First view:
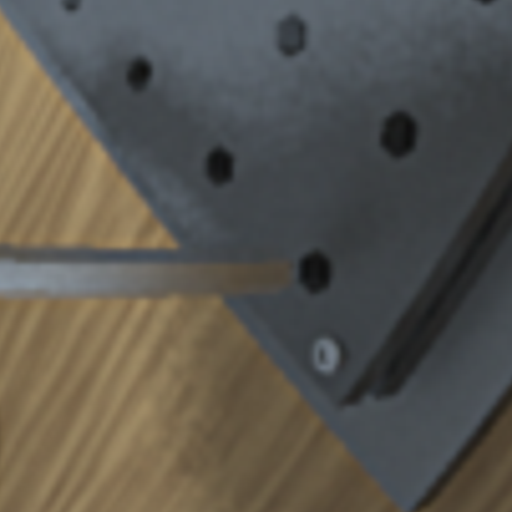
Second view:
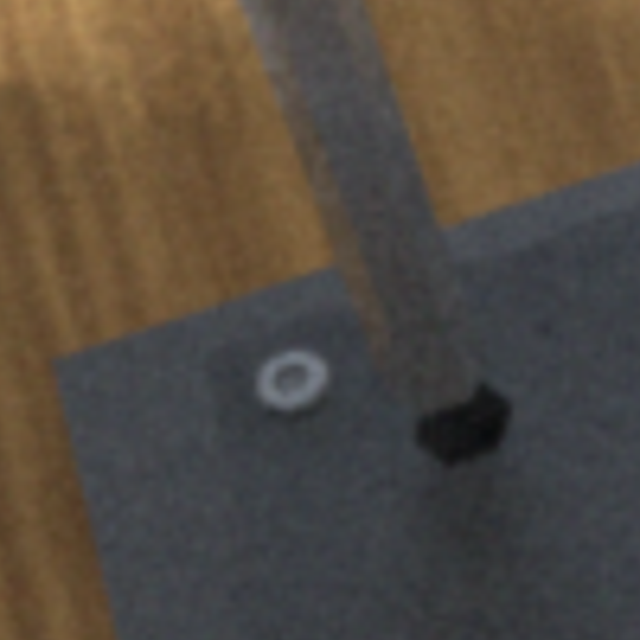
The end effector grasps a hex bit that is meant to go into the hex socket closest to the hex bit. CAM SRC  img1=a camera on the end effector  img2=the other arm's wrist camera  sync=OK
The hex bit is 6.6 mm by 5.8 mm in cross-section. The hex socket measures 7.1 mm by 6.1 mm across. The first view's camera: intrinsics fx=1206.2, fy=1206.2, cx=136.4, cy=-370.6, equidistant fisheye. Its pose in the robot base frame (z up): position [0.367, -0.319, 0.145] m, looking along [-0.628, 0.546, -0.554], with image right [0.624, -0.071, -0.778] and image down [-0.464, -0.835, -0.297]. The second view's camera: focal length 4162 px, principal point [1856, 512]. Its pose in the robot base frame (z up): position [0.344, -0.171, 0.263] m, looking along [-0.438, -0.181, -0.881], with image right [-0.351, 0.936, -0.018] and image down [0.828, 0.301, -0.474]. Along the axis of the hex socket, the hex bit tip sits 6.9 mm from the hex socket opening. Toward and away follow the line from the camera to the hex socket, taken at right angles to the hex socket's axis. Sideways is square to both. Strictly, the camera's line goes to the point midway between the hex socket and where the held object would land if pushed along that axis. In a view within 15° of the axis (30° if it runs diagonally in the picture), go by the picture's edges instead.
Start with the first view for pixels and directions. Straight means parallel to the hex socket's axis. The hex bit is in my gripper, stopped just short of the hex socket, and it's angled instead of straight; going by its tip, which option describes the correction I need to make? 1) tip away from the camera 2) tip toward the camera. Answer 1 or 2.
1
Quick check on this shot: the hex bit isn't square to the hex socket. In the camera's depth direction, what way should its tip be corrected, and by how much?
Away from the camera, 8°
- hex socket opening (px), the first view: [315, 272]
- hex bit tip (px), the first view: [280, 269]
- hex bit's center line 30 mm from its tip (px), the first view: [80, 272]
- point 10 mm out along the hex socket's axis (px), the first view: [263, 276]
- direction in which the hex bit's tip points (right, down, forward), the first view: [0.86, 0.26, 0.44]
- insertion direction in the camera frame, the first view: [0.78, 0.30, 0.55]
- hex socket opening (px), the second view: [462, 422]
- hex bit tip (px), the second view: [436, 379]
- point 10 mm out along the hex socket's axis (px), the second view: [415, 348]
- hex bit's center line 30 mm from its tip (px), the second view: [331, 81]
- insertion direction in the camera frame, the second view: [0.02, 0.47, 0.88]
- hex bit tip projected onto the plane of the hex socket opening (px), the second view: [469, 430]
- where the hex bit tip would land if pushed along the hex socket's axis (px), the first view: [316, 266]
